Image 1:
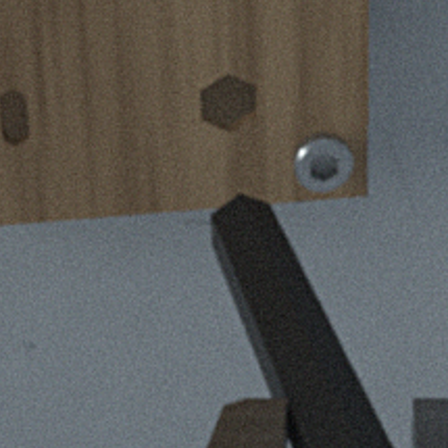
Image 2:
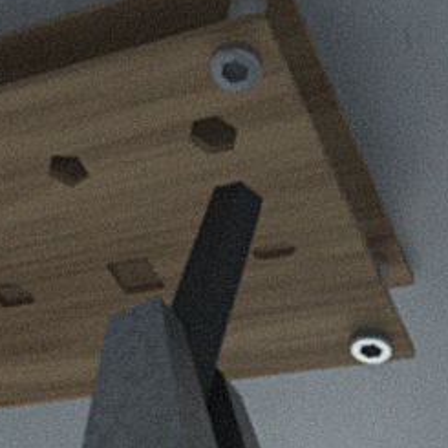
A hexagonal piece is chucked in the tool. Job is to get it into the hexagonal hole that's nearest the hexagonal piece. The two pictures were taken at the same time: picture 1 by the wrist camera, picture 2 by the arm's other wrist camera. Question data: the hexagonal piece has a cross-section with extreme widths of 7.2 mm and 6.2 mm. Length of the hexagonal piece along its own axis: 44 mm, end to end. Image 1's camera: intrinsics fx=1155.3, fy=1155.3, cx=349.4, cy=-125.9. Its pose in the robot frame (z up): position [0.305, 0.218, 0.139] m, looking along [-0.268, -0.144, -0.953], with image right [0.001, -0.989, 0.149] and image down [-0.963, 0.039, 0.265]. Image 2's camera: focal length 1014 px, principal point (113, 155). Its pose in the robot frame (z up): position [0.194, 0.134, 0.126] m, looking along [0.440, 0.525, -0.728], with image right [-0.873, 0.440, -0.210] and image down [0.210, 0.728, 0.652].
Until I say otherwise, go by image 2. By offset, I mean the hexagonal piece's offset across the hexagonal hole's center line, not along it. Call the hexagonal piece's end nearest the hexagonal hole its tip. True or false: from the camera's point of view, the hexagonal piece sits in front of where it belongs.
True

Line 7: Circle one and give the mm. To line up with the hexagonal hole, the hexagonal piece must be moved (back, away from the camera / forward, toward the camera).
Back, away from the camera, 3.1 mm

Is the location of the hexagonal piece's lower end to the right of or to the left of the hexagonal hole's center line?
right

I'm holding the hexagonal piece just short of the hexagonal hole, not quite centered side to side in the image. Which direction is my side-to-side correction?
Leftward.

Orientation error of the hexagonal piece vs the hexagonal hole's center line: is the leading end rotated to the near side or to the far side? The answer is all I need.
far side

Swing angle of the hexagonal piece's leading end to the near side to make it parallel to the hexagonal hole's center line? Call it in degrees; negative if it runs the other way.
9

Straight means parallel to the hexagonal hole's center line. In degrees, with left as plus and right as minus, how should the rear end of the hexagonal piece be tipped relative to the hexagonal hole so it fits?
-5°

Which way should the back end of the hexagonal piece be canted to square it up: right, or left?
It should be canted right.
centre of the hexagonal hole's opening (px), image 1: (229, 103)
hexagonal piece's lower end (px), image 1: (240, 223)
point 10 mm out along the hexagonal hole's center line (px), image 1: (233, 146)
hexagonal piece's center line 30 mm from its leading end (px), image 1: (331, 425)
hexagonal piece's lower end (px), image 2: (236, 203)
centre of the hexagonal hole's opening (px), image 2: (212, 135)
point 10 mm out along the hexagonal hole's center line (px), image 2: (202, 183)
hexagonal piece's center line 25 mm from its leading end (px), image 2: (194, 331)
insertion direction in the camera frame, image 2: [0.21, -0.65, 0.73]
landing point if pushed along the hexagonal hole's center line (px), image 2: (250, 125)
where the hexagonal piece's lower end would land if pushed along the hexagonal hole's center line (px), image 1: (232, 148)
